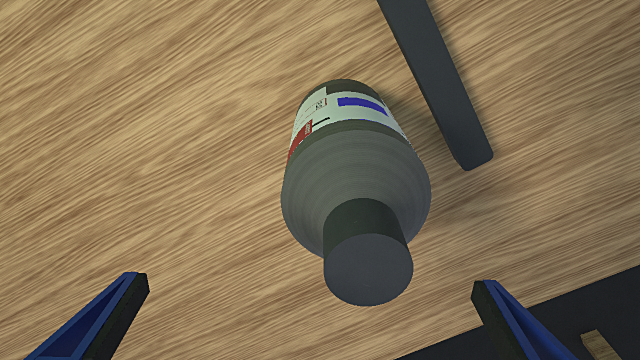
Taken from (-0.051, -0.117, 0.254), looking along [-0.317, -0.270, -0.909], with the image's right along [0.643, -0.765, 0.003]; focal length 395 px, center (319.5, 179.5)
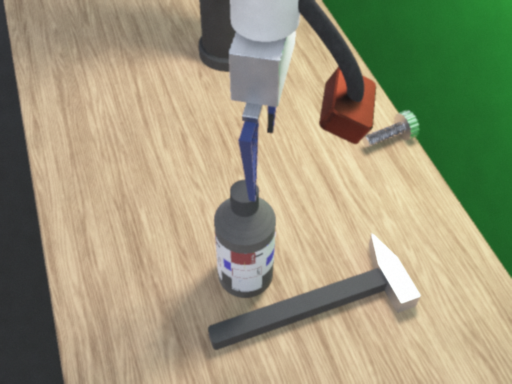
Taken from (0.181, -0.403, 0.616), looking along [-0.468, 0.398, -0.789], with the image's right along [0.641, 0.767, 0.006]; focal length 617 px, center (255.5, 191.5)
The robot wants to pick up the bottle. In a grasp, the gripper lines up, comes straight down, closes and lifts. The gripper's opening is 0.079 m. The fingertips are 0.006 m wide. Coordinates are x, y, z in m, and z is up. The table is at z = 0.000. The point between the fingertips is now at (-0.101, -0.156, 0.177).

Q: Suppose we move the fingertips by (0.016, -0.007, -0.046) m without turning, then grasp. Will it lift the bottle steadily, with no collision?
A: No

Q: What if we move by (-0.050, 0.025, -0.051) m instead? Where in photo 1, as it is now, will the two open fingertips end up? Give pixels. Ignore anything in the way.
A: (76, 241) and (283, 246)

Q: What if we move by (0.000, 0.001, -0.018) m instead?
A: (171, 240) and (448, 246)

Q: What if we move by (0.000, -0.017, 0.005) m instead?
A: (201, 329) and (523, 335)
